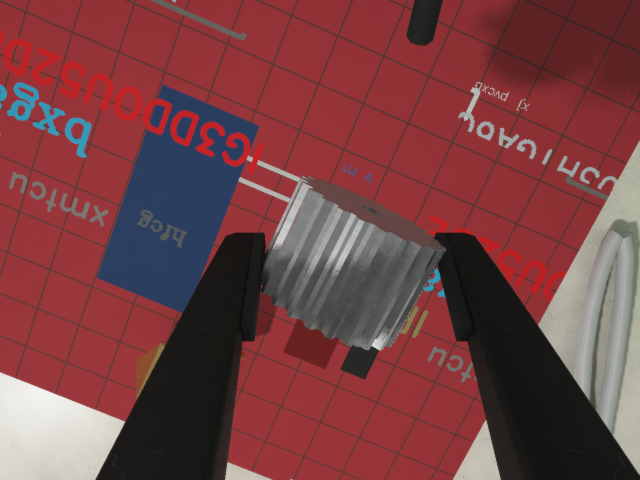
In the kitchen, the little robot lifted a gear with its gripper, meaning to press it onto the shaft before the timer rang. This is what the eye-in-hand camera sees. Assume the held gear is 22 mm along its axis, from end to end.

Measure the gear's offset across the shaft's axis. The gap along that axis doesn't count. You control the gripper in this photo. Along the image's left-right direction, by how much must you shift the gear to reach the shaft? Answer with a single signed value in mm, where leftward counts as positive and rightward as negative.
-0.8 mm
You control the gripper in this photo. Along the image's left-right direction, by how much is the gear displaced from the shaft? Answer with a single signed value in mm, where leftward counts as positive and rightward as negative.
+0.8 mm
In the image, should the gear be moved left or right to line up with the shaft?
Right
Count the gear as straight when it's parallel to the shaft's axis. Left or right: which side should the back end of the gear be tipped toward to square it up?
Right
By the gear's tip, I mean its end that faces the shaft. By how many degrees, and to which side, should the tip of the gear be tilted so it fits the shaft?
13° to the left
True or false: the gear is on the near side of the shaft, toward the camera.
False
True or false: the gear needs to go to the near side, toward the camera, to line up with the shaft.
True
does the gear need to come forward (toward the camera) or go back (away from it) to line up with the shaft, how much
forward, 1.6 mm
